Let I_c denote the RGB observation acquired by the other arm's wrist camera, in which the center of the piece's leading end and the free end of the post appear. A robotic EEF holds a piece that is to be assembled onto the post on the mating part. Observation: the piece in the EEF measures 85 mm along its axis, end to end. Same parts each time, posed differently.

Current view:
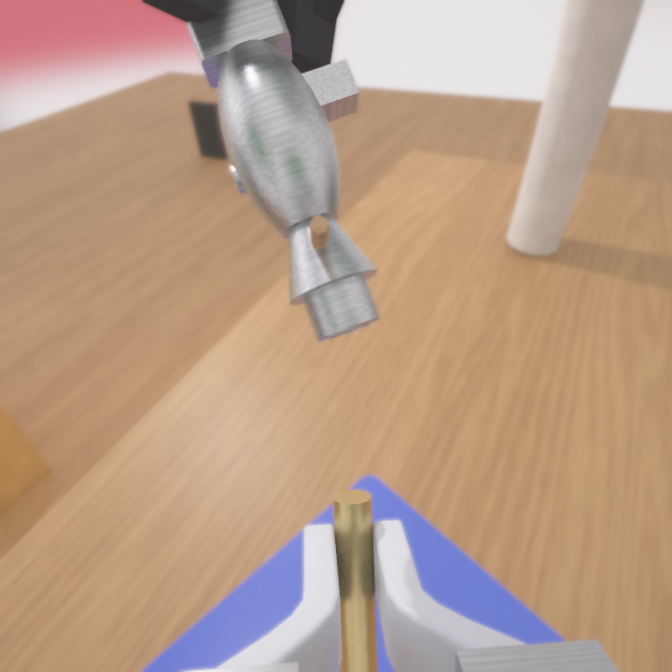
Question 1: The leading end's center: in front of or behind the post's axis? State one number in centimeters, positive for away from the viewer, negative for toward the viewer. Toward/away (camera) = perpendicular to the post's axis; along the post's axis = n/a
-0.15

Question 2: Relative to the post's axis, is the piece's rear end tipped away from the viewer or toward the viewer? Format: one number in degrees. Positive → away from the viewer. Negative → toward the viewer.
+5

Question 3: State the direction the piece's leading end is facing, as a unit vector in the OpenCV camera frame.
[0.35, 0.94, -0.05]

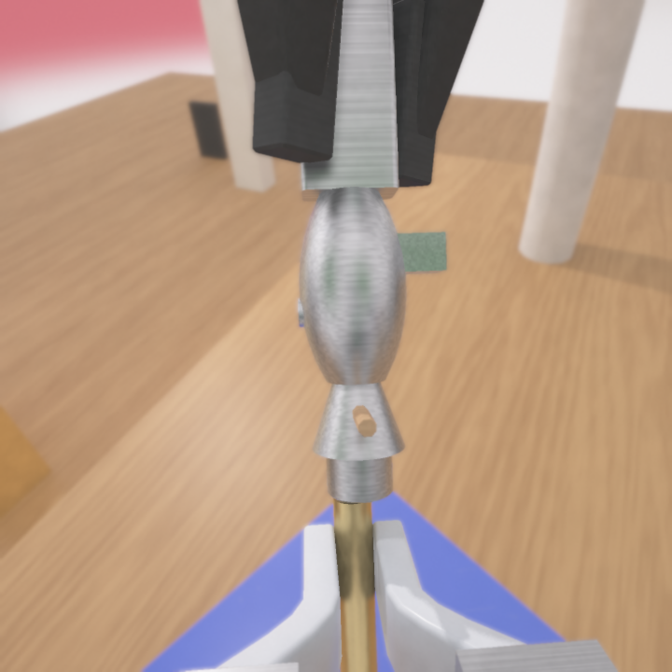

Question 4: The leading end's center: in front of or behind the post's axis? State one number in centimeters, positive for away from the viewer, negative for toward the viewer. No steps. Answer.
-0.12

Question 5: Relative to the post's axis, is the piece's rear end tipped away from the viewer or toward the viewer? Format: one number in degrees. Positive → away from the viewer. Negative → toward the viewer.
0

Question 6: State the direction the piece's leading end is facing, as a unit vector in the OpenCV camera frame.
[0.04, 1.00, 0.05]
